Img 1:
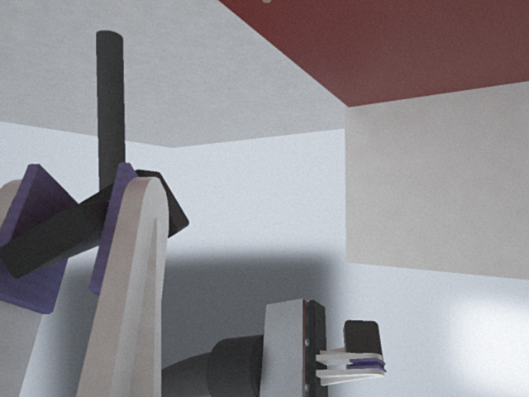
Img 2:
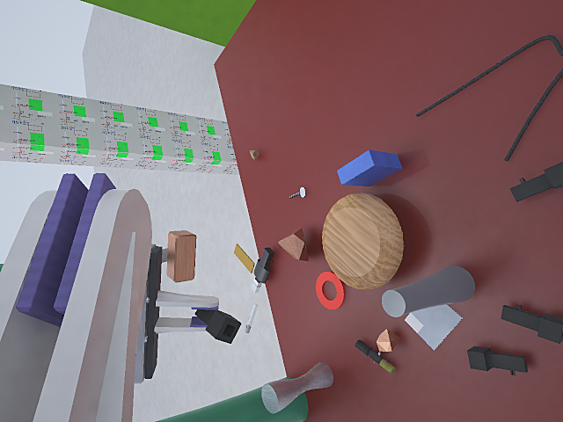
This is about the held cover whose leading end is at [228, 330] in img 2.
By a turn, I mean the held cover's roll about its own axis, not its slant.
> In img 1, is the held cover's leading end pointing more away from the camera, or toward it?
Away

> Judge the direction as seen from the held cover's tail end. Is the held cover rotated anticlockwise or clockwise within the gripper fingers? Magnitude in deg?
Anticlockwise, 30°

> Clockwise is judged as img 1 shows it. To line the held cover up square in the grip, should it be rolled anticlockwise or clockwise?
Clockwise
